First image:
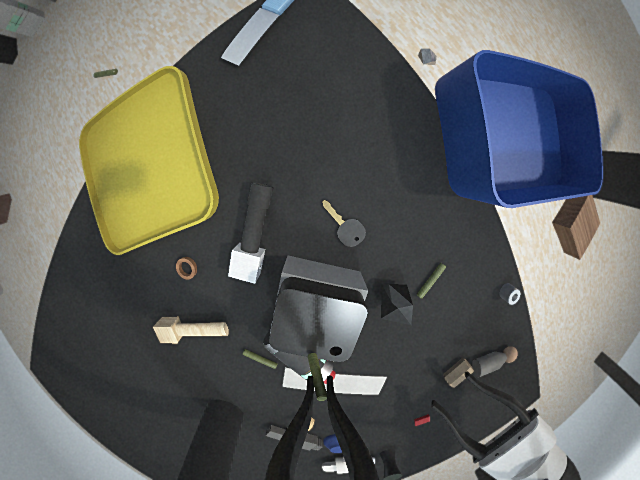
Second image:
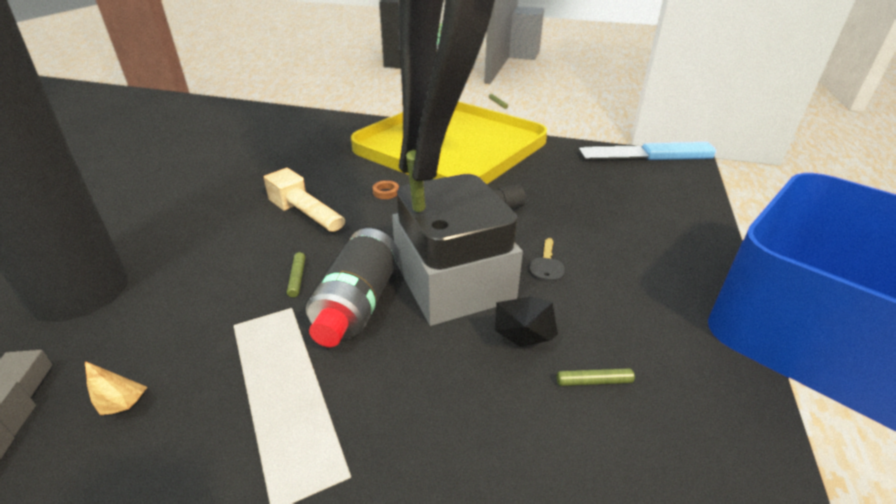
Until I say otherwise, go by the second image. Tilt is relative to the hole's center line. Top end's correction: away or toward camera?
away

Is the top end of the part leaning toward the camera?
Yes

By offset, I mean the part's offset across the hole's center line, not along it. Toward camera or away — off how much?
13.9 mm away from the camera.

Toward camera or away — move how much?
13.9 mm toward the camera.

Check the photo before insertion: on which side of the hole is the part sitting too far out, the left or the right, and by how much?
The left, 11.5 mm

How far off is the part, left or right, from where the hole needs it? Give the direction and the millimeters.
11.5 mm left

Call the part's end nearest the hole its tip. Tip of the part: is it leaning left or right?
Right.

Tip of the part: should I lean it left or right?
Left.
